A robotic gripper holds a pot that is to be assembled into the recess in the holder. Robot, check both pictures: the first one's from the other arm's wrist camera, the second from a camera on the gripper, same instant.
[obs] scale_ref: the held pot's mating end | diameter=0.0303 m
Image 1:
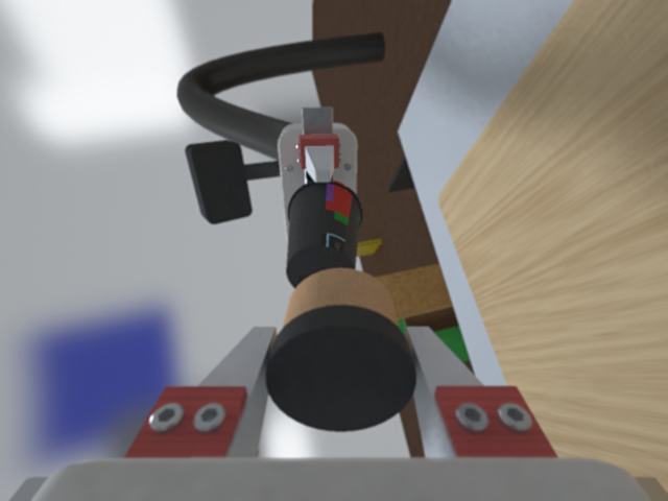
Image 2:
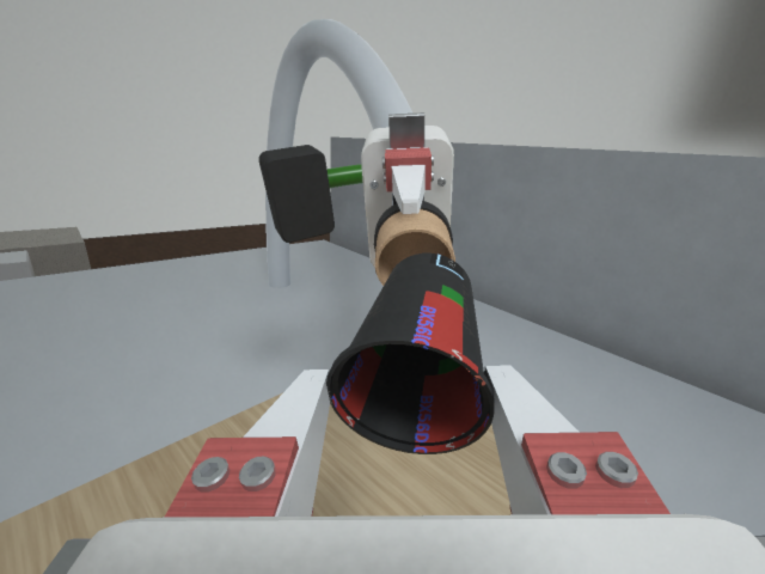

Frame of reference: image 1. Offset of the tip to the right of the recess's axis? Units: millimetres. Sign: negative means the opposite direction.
-8.6

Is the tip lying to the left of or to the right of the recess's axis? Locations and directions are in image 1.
left

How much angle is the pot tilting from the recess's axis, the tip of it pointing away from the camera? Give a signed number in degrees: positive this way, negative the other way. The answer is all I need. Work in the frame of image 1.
10

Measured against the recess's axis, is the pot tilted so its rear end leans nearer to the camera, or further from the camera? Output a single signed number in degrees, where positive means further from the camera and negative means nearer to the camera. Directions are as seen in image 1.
-10

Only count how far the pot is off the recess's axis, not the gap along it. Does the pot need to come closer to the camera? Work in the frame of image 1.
Yes.

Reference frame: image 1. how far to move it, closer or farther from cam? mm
closer, 4.4 mm
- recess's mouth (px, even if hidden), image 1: (340, 313)
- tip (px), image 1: (320, 273)
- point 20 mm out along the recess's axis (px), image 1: (340, 282)
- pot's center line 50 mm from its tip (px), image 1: (325, 215)
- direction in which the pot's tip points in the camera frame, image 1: [0.00, 0.62, -0.79]
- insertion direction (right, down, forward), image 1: [0.00, 0.47, -0.88]
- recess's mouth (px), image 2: (414, 265)
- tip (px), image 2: (429, 290)
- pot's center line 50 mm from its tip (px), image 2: (407, 399)
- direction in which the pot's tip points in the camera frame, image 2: [0.19, -0.57, 0.80]
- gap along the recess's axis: 33.1 mm
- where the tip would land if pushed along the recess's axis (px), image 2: (423, 247)
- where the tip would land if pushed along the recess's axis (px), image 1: (315, 322)

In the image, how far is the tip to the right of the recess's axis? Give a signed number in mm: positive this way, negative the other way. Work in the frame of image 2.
4.6
